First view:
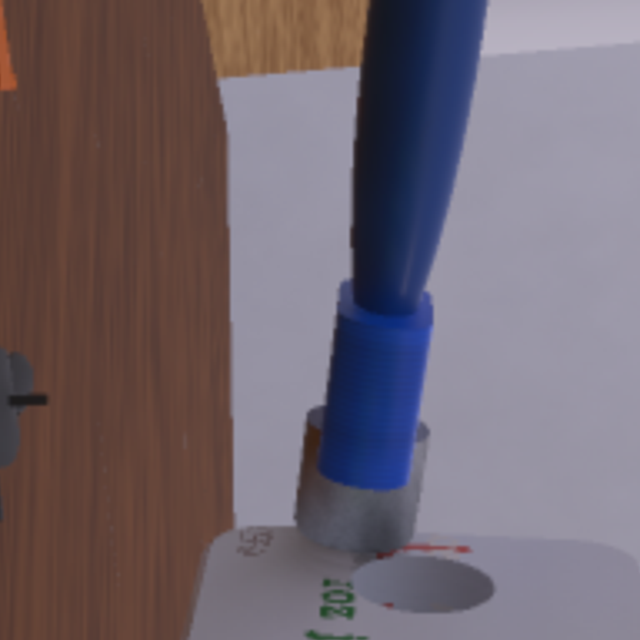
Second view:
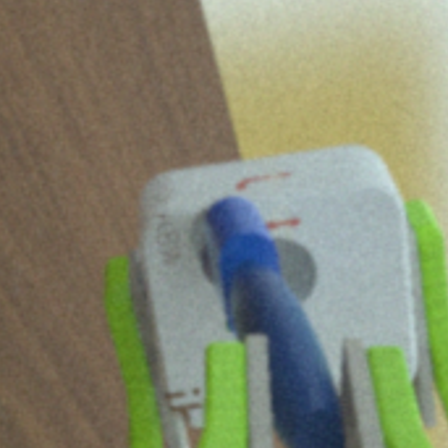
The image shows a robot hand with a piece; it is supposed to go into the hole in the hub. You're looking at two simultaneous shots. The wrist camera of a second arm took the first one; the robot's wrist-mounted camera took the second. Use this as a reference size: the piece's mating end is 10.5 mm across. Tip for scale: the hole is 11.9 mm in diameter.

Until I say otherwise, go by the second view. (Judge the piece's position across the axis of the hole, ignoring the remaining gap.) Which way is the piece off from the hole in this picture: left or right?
left

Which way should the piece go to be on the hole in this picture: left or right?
right

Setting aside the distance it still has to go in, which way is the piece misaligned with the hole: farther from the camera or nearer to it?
Nearer

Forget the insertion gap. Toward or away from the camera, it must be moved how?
Away from the camera

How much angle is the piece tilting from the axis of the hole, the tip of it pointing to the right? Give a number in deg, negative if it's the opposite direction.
-5

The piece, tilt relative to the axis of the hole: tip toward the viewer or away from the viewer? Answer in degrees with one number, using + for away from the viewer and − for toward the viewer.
0
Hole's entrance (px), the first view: (422, 583)
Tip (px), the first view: (353, 530)
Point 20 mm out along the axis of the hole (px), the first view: (438, 342)
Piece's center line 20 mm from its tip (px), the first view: (386, 298)
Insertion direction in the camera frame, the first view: [-0.04, 0.87, 0.49]
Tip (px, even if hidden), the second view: (227, 232)
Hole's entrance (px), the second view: (276, 276)
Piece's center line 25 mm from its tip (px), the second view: (259, 305)
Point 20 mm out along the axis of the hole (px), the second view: (291, 339)
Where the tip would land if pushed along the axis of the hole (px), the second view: (227, 229)
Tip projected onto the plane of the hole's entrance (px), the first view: (352, 542)

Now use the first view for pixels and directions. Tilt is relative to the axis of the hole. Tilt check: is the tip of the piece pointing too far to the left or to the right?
left

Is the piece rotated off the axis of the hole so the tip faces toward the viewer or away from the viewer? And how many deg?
1° toward
